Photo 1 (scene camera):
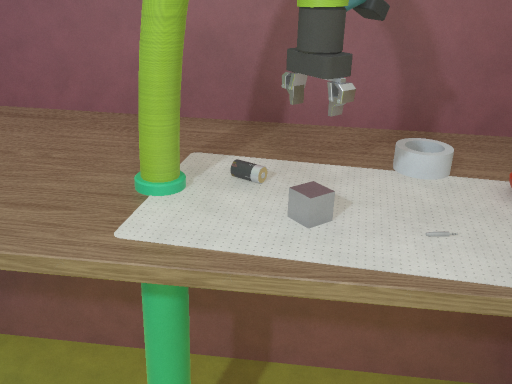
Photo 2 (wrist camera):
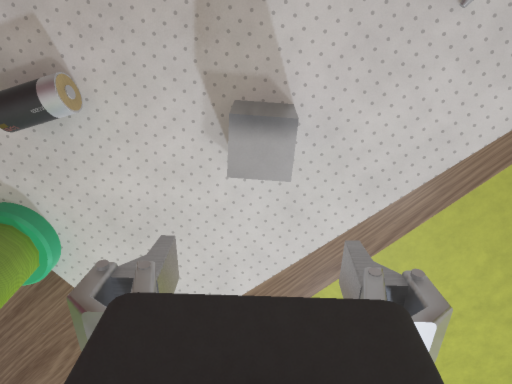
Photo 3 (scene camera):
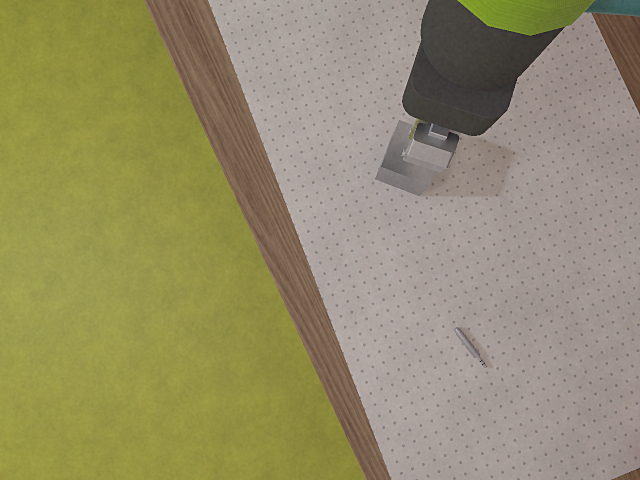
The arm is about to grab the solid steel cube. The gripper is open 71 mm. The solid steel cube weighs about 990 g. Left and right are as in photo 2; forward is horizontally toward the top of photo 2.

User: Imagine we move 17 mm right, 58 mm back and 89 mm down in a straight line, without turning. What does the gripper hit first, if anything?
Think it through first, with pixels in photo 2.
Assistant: Path of the gripper's tip: (259, 259) to (284, 251)
Height above the table: 178 mm to 89 mm
Nothing is in the way.
Answer: Nothing
